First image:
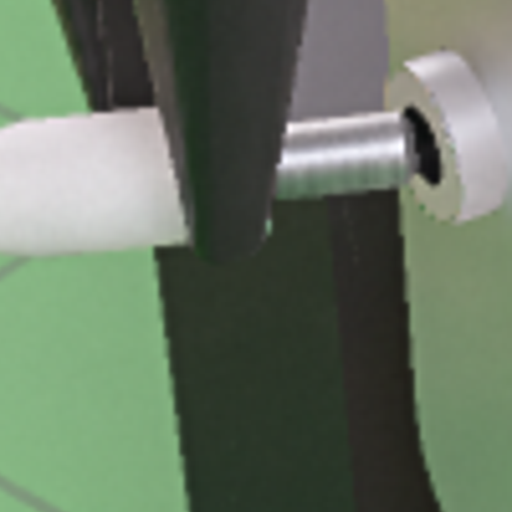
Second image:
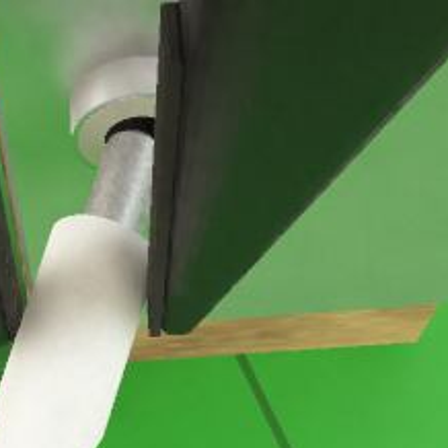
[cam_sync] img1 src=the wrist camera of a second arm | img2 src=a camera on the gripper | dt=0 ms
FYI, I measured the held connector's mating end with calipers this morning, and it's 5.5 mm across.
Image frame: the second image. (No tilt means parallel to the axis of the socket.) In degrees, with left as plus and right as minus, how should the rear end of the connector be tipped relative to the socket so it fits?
-20°
